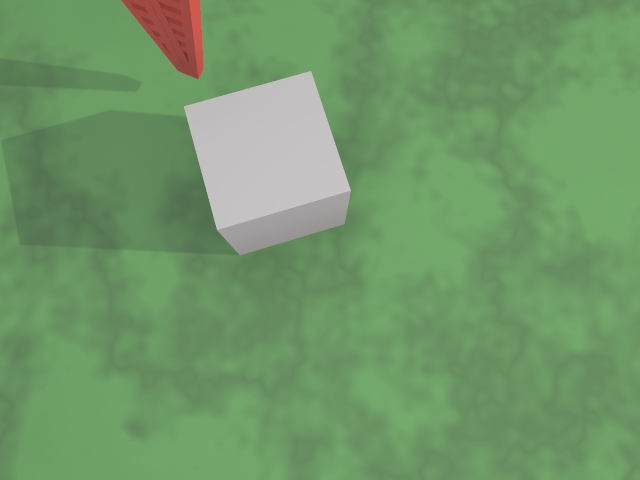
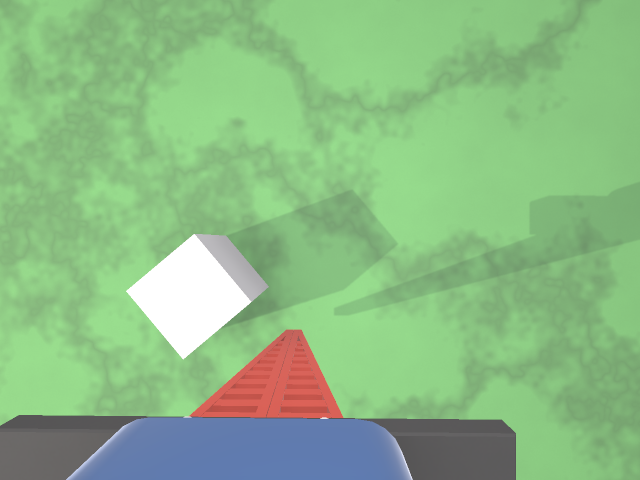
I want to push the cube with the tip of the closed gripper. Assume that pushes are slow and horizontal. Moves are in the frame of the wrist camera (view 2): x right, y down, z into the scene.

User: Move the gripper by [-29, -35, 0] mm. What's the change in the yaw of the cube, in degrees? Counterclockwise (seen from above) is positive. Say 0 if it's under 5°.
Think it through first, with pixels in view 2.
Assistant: The push goes from [293, 333] to [246, 276].
In view 2, it goes mostly up.
The center of mass is at [207, 288]. Projected to the push's height, it's at [212, 286].
The push's line passes right of the center of mass.
Pushing up, right of the center of mass, turns it counterclockwise.
Answer: 28

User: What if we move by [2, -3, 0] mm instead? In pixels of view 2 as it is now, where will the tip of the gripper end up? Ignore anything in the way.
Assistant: [297, 329]

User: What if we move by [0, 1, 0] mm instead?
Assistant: [293, 335]

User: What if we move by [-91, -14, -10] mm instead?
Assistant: [131, 315]

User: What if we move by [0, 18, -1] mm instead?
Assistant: [293, 363]
